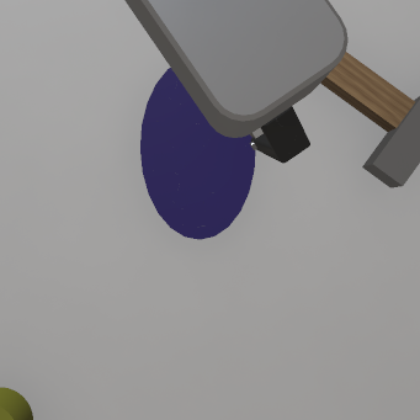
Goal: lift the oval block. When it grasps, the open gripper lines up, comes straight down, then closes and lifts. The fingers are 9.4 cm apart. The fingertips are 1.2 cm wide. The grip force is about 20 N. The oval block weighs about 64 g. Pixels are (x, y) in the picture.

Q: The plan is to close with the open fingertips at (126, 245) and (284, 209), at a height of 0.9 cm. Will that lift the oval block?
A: No.
